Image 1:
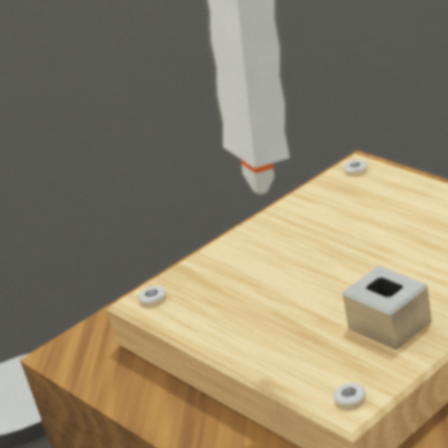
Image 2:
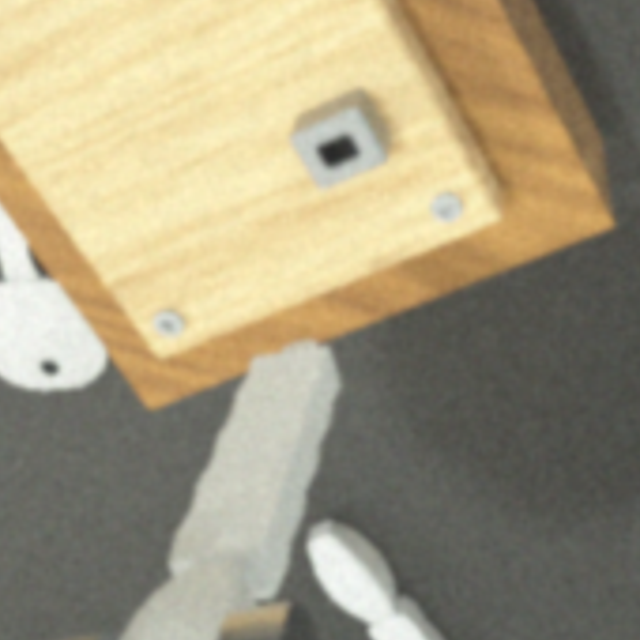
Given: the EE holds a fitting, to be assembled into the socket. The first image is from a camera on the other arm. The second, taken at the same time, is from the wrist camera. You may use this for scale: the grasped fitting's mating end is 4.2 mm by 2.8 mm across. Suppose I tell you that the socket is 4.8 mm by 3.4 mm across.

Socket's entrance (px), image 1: (384, 287)
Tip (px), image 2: (306, 345)
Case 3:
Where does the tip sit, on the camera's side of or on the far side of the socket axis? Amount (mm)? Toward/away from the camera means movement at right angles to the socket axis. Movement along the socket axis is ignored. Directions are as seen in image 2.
Far side, 15 mm
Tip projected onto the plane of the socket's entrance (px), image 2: (327, 252)
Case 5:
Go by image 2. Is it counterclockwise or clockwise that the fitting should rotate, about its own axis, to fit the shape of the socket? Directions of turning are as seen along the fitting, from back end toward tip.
Counterclockwise
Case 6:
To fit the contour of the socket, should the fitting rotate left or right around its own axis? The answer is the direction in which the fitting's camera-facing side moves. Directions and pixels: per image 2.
Left
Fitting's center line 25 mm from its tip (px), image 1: (241, 11)
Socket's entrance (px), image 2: (337, 151)
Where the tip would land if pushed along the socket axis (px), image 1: (284, 311)
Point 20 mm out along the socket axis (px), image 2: (316, 234)
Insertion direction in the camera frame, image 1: [0.11, 0.86, 0.50]
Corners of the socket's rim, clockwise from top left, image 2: (314, 147), (348, 132), (361, 154), (327, 169)
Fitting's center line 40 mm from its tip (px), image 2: (220, 582)
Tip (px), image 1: (260, 191)
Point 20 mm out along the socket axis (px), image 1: (366, 168)
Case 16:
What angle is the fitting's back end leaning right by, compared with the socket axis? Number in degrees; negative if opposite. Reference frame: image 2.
-4
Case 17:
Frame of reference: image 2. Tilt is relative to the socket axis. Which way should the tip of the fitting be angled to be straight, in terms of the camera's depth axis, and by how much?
Toward the camera, 5°
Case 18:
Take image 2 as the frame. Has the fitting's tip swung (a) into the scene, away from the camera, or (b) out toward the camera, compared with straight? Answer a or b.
a
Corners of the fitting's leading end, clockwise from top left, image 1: (252, 190), (260, 187), (267, 192), (259, 194)
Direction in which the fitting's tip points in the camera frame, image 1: [0.04, 0.90, 0.44]
